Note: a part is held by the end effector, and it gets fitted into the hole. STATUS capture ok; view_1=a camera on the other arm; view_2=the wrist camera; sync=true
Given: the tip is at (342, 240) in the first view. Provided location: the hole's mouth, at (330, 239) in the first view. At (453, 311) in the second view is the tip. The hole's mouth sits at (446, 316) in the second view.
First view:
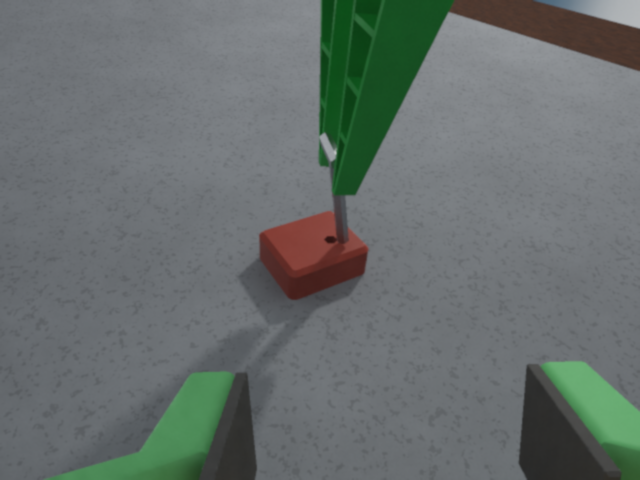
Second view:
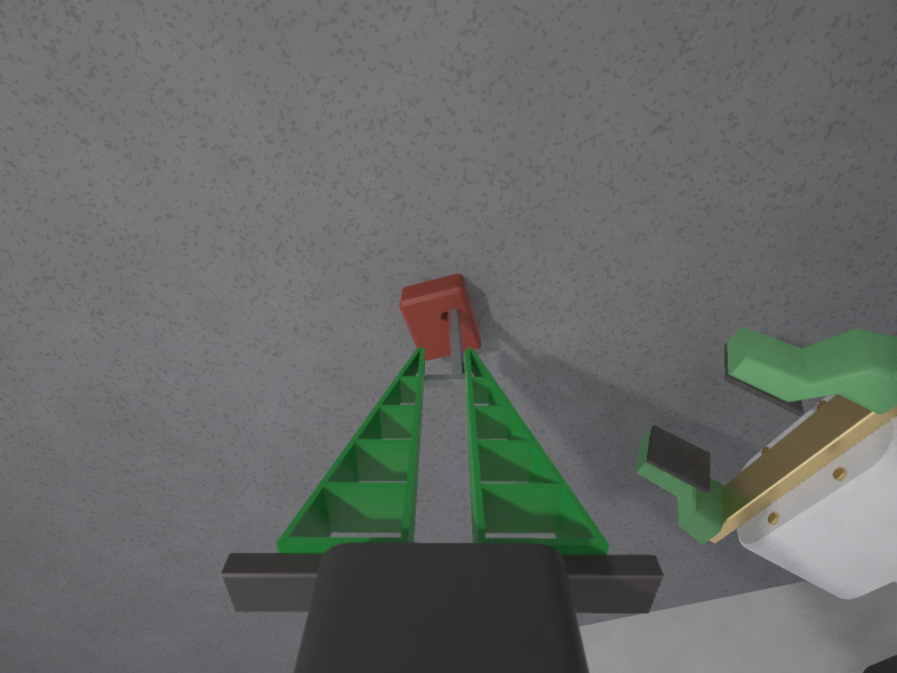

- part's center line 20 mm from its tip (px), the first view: (339, 202)
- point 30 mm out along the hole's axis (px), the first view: (336, 176)
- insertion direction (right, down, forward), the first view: [-0.06, 0.77, 0.63]
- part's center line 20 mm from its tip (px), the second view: (456, 343)
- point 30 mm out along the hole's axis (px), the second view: (445, 357)
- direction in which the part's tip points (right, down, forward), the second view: [-0.05, -0.72, 0.69]
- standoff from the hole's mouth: 0.2 cm
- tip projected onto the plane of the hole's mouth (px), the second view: (453, 309)
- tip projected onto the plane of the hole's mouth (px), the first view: (342, 243)
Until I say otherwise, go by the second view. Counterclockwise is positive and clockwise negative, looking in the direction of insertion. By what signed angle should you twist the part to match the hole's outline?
+17°
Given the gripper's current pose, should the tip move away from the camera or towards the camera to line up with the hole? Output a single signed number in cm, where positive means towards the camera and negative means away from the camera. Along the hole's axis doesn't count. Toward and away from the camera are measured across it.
-0.4
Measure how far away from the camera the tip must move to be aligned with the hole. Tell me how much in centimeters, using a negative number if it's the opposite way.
0.4
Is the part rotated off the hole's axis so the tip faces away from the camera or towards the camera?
towards
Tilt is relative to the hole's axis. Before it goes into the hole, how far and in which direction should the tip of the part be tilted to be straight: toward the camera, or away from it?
10° away from the camera
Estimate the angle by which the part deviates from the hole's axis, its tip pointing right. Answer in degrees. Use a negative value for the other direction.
-3
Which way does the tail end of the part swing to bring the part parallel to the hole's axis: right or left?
left
